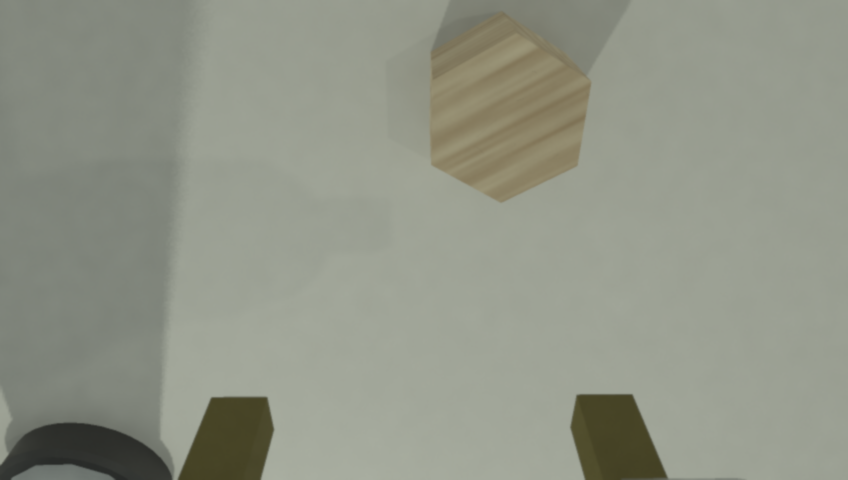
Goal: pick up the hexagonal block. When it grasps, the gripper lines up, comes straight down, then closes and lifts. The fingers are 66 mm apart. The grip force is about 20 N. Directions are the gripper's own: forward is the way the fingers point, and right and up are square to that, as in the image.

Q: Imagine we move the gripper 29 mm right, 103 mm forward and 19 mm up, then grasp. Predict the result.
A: It's held firmly, and lifts cleanly.
